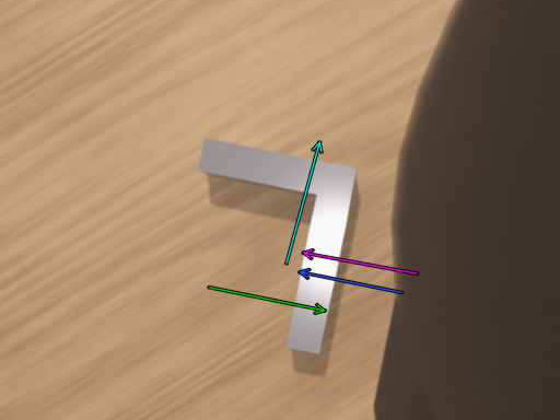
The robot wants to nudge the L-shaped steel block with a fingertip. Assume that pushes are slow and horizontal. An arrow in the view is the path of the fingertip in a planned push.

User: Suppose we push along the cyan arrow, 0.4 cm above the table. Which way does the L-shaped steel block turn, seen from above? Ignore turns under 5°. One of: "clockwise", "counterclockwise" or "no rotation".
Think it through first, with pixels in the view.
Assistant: The push goes from [286, 263] to [319, 142].
In the view, it goes mostly up.
The center of mass is at [299, 222].
The push's line passes through the center of mass.
Pushing up, through the center of mass, slides it with almost no turn.
Answer: no rotation
